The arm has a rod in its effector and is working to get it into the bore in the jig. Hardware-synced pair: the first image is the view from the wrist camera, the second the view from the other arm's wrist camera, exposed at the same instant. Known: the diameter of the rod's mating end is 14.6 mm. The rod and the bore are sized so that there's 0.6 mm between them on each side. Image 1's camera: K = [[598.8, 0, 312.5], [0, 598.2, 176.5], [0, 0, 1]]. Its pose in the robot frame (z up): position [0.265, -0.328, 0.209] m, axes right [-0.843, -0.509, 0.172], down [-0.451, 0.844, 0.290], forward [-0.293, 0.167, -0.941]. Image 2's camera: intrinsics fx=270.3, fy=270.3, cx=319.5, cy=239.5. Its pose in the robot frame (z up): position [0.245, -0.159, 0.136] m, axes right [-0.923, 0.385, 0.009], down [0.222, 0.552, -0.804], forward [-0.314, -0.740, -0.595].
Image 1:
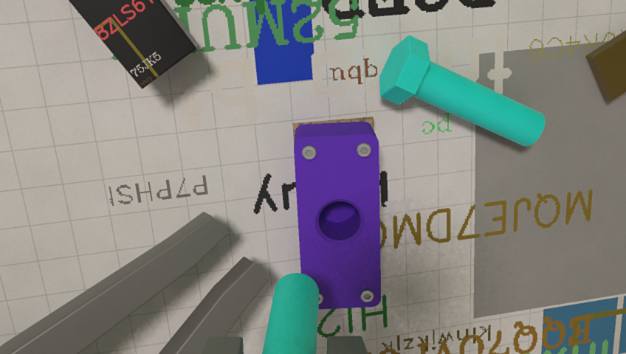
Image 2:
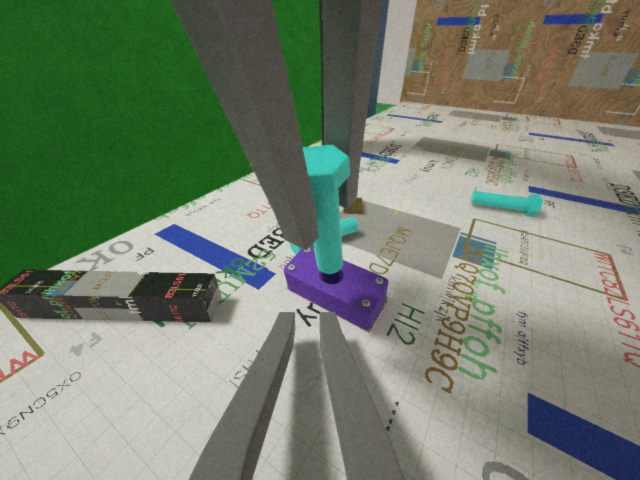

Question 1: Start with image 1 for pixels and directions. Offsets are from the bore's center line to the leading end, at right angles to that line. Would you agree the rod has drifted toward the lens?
No

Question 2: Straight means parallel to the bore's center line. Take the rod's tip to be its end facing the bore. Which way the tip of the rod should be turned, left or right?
It should be turned to the left.

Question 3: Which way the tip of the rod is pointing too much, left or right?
It points too much to the right.

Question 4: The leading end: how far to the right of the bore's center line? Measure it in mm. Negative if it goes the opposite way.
-16.2
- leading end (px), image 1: (296, 293)
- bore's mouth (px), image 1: (339, 222)
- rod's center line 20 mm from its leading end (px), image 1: (292, 326)
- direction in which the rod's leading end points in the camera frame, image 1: [0.03, -0.30, 0.95]
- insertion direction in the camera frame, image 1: [-0.01, -0.30, 0.95]
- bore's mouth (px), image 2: (332, 273)
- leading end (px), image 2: (330, 263)
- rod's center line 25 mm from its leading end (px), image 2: (326, 231)
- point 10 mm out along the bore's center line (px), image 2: (331, 264)
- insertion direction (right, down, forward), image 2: [0.08, 0.71, 0.70]
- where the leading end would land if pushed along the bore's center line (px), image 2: (332, 297)
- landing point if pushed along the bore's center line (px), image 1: (298, 249)

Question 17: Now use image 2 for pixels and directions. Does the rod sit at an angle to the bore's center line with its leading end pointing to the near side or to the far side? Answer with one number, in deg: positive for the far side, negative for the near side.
2

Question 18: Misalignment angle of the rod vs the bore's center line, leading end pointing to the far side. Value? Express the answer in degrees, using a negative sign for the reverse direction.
2
